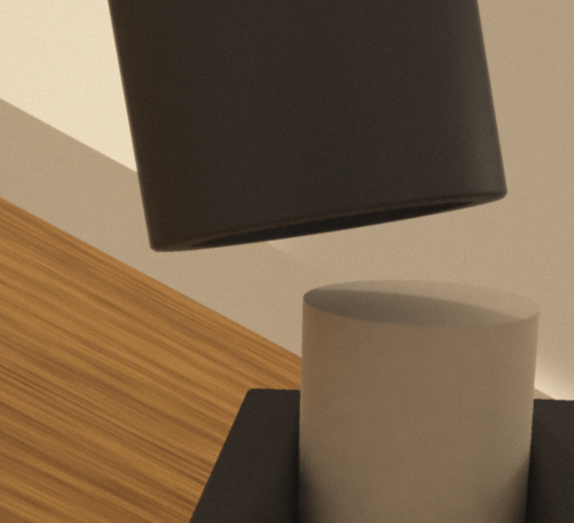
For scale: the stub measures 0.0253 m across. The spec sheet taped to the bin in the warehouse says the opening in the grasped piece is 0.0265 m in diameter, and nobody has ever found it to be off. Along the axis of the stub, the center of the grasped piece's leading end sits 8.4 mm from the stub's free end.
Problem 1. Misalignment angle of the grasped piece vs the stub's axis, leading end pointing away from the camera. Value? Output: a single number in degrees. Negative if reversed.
-7.1
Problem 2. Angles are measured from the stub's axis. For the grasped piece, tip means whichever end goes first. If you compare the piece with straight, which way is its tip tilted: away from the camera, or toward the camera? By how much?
Toward the camera, 7.1 degrees
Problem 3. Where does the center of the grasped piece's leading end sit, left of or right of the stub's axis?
Left
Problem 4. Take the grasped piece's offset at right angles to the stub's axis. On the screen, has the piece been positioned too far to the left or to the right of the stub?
It has been positioned too far to the left.
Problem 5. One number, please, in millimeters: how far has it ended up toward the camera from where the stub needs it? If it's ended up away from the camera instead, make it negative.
+8 mm
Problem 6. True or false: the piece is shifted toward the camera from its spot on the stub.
True
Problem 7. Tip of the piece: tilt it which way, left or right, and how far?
11.5° to the left
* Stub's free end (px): (421, 299)
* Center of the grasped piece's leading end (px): (335, 225)
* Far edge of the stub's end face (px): (416, 280)
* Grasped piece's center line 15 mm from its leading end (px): (309, 67)
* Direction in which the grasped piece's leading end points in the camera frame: [0.16, 0.99, 0.03]
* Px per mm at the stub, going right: 9.2
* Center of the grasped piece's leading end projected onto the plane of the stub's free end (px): (332, 311)
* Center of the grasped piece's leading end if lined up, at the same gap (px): (425, 222)
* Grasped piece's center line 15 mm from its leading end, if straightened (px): (340, 61)
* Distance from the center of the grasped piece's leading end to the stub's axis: 12 mm
